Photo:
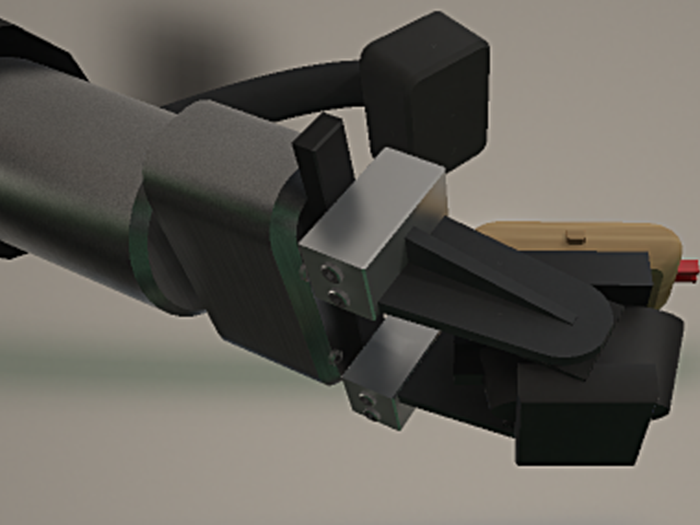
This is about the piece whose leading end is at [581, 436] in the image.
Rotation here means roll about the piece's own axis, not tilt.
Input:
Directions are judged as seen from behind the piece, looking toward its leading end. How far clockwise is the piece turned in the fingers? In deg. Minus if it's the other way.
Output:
0

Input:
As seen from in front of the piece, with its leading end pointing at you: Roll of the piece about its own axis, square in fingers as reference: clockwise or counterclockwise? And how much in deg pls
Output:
0°

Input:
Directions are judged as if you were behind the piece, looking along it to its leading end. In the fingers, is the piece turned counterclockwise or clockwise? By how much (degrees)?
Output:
0°
